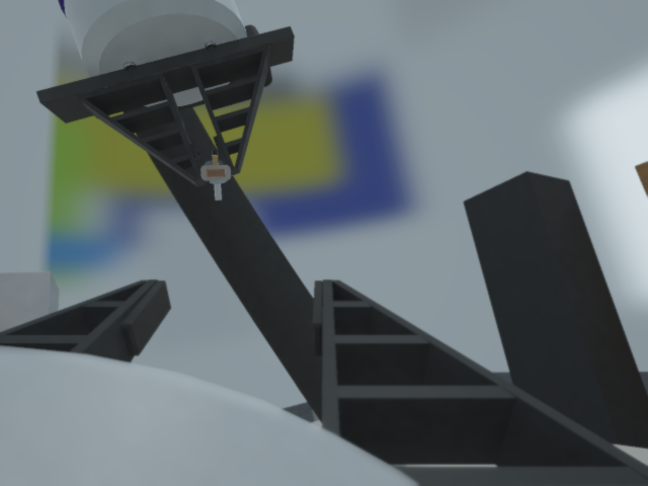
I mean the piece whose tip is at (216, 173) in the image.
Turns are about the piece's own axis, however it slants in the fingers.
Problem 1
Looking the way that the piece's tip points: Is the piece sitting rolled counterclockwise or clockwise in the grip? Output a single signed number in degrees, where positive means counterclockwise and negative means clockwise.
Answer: 17
